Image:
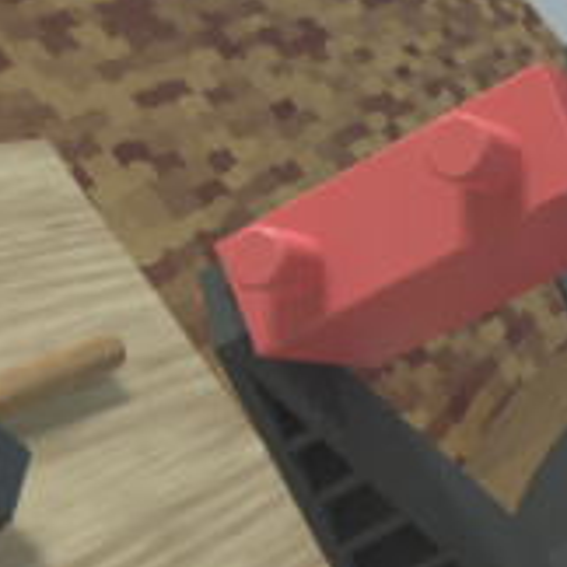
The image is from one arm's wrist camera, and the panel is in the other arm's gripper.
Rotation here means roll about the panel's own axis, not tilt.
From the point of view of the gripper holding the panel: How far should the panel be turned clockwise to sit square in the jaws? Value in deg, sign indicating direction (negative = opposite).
4.3
